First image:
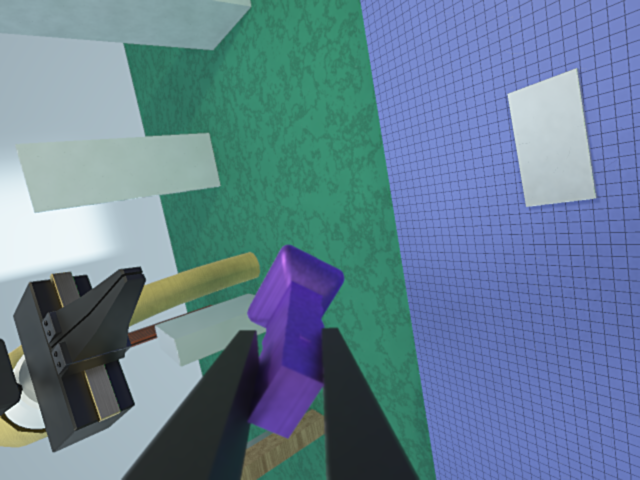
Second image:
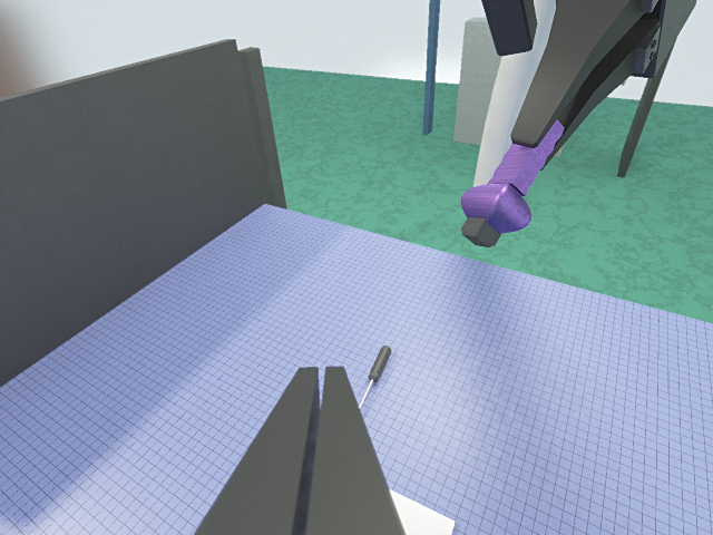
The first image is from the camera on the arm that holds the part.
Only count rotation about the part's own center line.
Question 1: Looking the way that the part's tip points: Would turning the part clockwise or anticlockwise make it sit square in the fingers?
Anticlockwise
